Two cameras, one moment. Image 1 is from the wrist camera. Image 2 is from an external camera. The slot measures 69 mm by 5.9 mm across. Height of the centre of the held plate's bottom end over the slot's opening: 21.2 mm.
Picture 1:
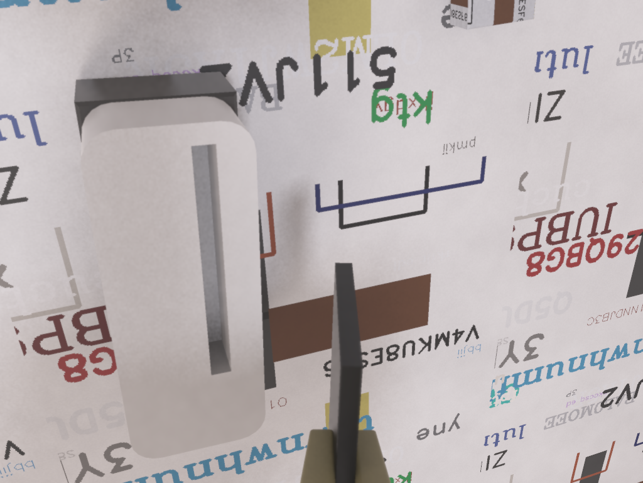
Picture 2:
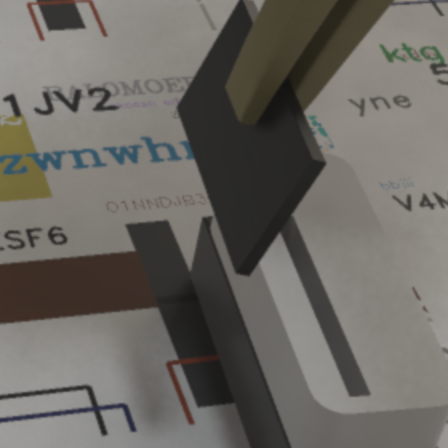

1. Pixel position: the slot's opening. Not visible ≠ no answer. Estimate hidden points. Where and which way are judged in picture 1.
(213, 270)
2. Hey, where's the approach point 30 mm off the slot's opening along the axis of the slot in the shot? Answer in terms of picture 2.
(344, 218)
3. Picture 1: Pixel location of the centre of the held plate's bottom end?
(338, 373)
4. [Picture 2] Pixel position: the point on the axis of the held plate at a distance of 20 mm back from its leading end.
(245, 131)
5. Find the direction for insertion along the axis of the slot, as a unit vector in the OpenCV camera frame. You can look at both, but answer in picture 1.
[-0.32, -0.45, 0.83]
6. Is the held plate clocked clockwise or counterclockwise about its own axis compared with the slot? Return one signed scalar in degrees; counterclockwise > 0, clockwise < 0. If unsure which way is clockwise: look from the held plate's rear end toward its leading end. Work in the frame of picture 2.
-0.5
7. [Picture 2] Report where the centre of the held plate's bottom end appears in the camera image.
(210, 187)
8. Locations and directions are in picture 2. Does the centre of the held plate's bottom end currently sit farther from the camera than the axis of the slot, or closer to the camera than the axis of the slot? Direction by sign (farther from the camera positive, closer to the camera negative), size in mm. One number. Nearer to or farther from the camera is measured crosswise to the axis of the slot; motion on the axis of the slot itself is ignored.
9.9
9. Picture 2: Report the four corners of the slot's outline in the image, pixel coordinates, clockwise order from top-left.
(273, 217), (293, 216), (371, 395), (349, 397)
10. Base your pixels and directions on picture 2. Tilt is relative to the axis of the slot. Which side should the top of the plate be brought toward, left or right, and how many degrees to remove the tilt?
Left, 16.8°
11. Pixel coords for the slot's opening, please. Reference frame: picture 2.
(319, 301)
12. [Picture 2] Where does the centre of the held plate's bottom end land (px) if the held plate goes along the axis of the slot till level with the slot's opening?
(198, 246)
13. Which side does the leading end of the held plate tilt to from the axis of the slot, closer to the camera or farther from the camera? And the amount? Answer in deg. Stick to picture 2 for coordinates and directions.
closer, 7.3 deg
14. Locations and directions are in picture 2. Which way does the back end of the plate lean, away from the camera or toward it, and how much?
Away from the camera, 7.3 degrees.
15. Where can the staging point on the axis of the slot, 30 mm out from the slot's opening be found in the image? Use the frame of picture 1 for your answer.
(236, 337)
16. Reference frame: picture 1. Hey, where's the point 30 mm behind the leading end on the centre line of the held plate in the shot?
(342, 460)
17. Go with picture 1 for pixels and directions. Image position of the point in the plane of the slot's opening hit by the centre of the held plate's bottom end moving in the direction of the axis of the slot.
(313, 327)
